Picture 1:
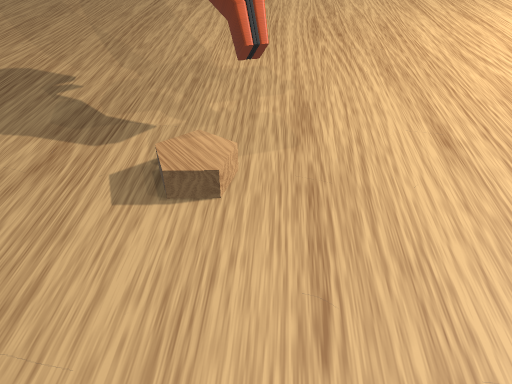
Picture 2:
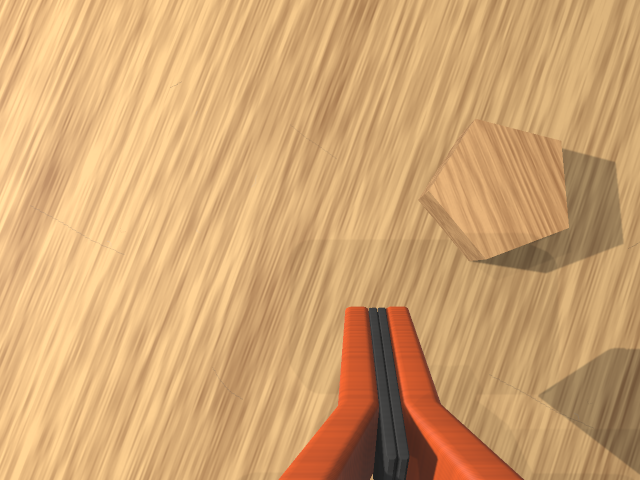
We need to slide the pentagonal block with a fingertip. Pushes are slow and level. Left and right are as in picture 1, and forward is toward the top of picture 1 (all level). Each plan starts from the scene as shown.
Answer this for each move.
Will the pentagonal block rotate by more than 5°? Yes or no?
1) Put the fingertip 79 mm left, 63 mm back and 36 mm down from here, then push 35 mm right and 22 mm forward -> Yes
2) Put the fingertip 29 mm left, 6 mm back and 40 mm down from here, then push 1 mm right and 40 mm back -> No
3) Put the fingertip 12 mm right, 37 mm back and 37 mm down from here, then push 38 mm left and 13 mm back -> No
